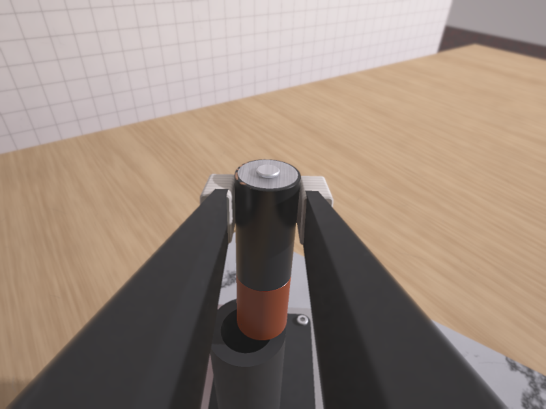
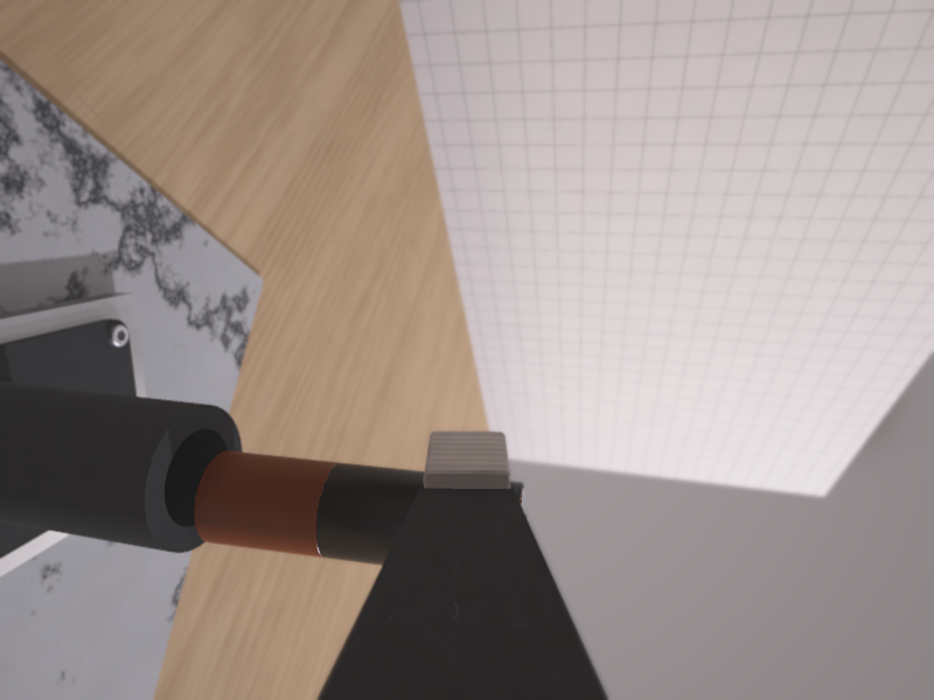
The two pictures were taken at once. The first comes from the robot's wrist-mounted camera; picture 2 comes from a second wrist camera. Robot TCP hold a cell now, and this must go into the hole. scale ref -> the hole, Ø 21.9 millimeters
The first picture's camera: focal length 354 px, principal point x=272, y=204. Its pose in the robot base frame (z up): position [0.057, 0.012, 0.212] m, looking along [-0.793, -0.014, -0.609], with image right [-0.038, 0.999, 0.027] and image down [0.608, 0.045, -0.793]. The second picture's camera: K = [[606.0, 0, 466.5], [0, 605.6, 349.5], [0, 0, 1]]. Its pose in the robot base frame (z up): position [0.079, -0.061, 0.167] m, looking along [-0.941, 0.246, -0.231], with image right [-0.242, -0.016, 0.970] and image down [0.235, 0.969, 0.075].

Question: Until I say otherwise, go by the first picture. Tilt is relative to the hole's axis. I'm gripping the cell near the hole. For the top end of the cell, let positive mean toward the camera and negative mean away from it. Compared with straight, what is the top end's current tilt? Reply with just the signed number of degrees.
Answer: -4.3
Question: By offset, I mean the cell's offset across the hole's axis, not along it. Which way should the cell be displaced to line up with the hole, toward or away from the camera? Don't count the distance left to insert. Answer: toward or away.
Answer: toward
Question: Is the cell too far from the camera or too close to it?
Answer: Too far from the camera, by 2.8 mm.
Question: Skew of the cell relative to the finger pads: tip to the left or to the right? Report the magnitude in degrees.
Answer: Left, 1.0°
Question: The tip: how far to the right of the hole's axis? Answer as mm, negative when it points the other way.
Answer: 6.3
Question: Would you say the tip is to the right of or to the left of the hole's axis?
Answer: Right
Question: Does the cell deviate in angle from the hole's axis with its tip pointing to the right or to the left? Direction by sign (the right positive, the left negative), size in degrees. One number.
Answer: -1.2
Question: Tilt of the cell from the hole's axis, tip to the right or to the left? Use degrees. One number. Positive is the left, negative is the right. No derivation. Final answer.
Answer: 1.2
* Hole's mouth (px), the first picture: x=247, y=328
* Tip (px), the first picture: x=261, y=319
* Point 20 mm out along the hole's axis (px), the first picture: x=246, y=298
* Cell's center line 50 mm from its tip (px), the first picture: x=265, y=224
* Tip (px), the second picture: x=220, y=496
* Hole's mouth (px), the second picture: x=199, y=477
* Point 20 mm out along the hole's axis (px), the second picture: x=278, y=488
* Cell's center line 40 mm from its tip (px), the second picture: x=385, y=515
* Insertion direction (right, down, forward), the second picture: [-0.97, -0.08, 0.23]
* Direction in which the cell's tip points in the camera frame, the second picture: [-0.99, -0.07, 0.16]
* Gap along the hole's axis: 2.4 mm
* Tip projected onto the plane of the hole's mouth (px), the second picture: x=210, y=494
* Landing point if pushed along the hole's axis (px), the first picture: x=261, y=322
